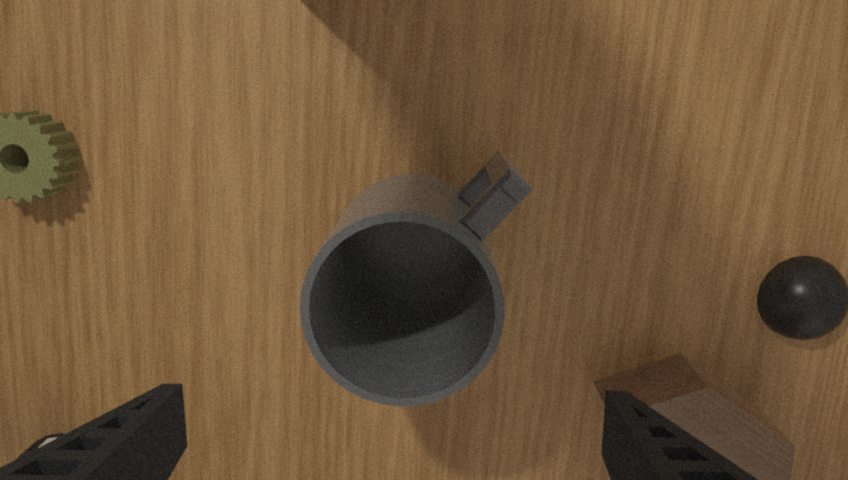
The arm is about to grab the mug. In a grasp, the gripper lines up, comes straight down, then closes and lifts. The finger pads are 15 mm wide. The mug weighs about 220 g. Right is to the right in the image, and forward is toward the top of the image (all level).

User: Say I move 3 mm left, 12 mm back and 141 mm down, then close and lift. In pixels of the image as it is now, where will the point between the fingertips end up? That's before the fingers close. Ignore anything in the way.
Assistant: (408, 280)

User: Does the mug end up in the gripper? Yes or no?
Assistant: Yes
